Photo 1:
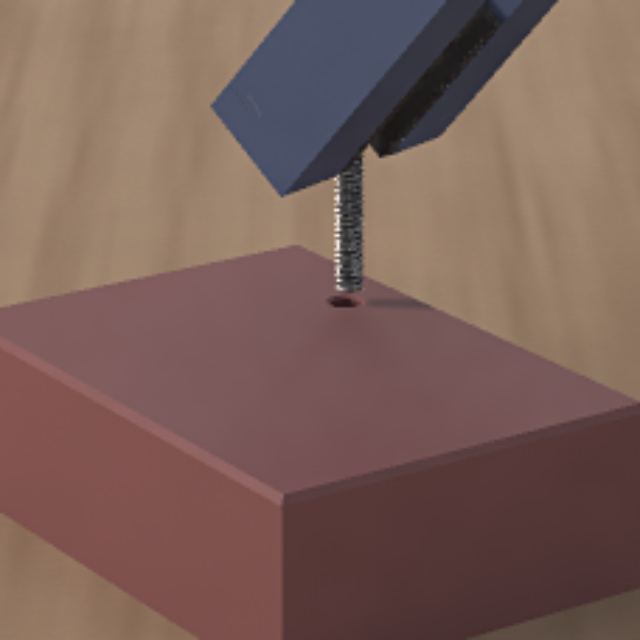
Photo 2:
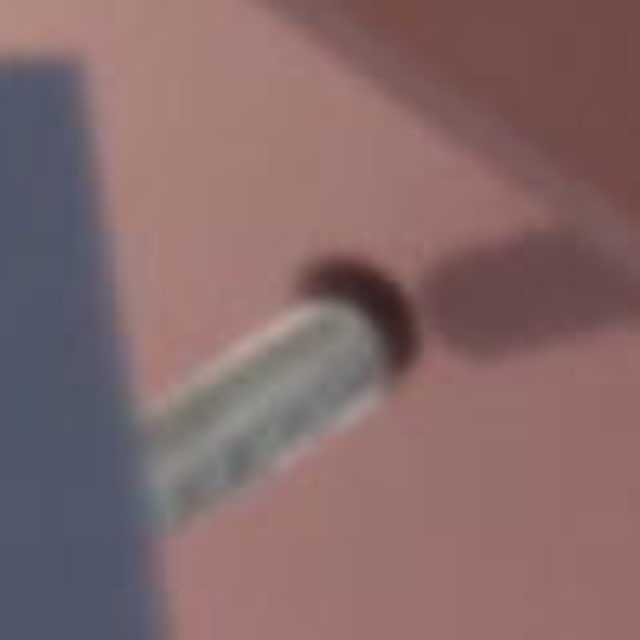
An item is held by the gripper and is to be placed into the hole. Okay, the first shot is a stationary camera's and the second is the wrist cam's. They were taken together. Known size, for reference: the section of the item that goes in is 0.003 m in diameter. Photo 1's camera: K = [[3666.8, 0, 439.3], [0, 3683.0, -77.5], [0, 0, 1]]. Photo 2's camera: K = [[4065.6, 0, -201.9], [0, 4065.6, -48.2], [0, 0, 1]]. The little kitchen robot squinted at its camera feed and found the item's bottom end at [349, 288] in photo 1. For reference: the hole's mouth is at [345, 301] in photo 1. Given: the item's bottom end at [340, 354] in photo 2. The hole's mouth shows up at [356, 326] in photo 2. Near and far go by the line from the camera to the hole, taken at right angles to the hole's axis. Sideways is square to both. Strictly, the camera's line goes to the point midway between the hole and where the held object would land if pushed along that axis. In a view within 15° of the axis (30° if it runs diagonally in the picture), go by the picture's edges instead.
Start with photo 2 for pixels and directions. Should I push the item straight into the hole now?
Yes. It's lined up and straight, so slide it straight in.
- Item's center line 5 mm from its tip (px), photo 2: [222, 431]
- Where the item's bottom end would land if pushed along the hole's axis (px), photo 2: [374, 332]
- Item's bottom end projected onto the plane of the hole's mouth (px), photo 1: [349, 302]
